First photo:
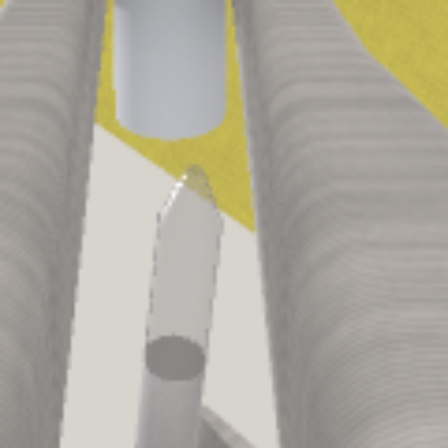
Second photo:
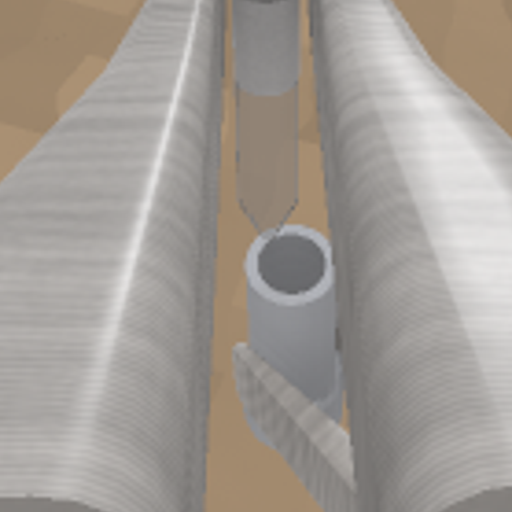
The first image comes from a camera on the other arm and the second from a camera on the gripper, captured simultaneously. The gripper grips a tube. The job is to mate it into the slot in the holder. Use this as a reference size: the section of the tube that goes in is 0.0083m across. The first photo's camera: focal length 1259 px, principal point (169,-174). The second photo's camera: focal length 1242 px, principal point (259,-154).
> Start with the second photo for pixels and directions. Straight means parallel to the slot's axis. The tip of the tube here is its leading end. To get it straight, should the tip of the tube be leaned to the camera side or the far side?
Lean it 6° to the far side.

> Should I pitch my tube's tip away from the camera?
Yes.

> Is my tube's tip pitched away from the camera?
No.

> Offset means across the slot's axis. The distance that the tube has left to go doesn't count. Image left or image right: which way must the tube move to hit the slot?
Image right

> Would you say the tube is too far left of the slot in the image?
Yes

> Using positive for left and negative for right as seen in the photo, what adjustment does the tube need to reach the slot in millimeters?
-3.2 mm

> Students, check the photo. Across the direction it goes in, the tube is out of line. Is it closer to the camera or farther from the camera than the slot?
Closer

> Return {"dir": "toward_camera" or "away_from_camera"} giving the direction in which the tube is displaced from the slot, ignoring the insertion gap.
{"dir": "toward_camera"}

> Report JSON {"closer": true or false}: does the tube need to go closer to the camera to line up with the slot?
{"closer": false}
